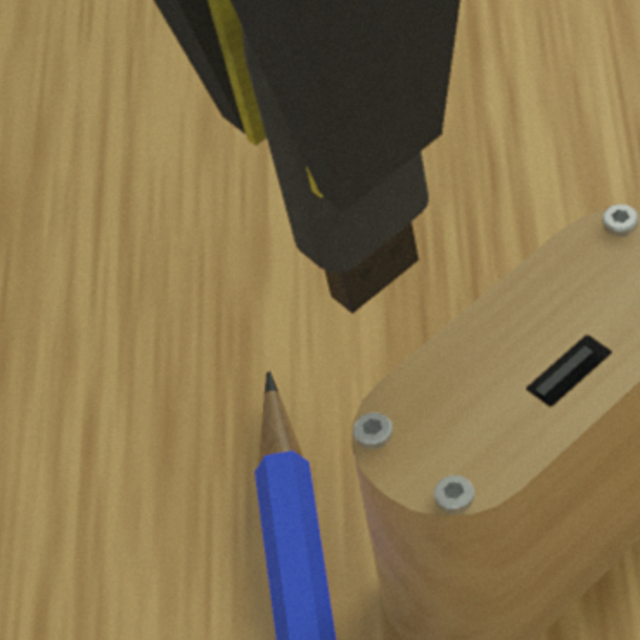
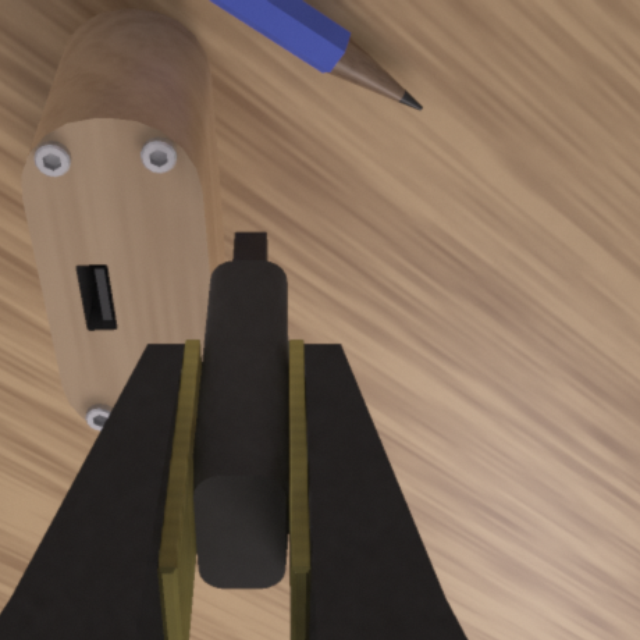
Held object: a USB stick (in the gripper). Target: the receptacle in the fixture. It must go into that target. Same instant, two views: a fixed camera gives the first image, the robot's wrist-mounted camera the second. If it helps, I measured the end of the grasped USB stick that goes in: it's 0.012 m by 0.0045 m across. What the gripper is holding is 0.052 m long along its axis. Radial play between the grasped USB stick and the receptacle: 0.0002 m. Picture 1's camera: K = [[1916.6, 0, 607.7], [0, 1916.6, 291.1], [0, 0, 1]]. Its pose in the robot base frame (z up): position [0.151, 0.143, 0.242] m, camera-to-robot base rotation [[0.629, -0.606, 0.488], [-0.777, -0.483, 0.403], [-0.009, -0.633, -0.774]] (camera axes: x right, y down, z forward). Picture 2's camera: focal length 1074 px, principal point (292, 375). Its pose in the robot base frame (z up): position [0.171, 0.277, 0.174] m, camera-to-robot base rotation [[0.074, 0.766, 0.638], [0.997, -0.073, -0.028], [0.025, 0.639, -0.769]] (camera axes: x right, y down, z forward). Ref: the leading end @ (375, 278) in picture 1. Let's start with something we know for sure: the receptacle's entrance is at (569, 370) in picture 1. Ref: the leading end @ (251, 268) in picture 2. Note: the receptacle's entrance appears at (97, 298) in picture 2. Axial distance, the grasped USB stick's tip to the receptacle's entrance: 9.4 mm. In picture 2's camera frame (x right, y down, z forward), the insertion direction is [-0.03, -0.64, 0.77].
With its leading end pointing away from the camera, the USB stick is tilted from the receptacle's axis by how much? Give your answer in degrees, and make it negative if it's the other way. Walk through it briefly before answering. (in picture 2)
If it were straight, the USB stick would be seen about 34° from end-on
It's seen about 31° from end-on
Its back end leans 34 - 31 = 3° towards the camera, so its leading end points away from the camera
So: 3

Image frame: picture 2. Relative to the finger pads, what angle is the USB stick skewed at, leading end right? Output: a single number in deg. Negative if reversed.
0

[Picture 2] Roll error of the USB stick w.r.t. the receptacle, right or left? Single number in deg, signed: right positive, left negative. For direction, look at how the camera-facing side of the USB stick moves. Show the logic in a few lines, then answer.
Across its leading end, its midline runs from (235, 268) to (267, 268)
Matched to the receptacle, that would run from (235, 269) to (267, 268)
So it's rolled about 2° right
So: 2

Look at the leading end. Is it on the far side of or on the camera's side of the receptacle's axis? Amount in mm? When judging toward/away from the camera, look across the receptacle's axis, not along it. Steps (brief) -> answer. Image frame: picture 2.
Picture 2: leading end at (251, 268), receptacle at (97, 298)
Picture 1: leading end at (375, 278), receptacle at (569, 370)
Let g be the gap along the axis, d the offset away from picture 2's camera, and s the offset to the right in picture 2
s ≈ 21.8 mm
In picture 2 it looks -8.4 mm out along the axis: 0.59 g + 0.8 d - 0.09 s = -8.4
In picture 1 it looks -24.8 mm across the axis (right is positive): 0.82 d - 0.57 s = -24.8
Solving: g = 9.5 mm, d = -15.1 mm
So: 15.1 mm to the camera's side

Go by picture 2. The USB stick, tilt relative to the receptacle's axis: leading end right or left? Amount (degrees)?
1° right
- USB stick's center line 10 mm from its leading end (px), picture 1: (365, 231)
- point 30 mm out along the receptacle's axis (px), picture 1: (563, 219)
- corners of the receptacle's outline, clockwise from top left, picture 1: (523, 388), (587, 333), (614, 352), (550, 408)
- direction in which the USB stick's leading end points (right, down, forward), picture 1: [0.03, 0.59, 0.80]
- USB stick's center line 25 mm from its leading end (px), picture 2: (247, 375)
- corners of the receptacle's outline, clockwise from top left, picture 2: (75, 265), (107, 264), (118, 329), (87, 331)
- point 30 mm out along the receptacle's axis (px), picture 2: (70, 431)
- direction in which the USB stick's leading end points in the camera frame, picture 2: [-0.01, -0.60, 0.80]
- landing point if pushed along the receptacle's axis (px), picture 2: (251, 232)
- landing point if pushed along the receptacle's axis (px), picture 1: (382, 323)

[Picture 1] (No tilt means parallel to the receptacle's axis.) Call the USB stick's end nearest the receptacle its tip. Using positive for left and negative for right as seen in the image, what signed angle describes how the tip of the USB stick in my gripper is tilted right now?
-2°

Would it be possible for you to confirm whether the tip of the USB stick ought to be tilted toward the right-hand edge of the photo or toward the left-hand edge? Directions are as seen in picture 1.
It ought to be tilted toward the left-hand edge.
